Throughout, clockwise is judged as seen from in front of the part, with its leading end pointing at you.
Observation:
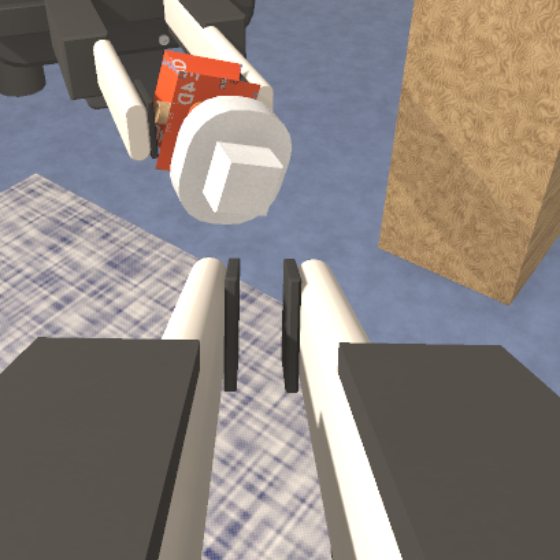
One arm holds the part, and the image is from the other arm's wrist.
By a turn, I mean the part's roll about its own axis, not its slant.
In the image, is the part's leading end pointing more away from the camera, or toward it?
Toward
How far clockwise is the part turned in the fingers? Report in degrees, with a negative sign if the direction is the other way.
18
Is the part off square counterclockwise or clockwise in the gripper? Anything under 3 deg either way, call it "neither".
Clockwise
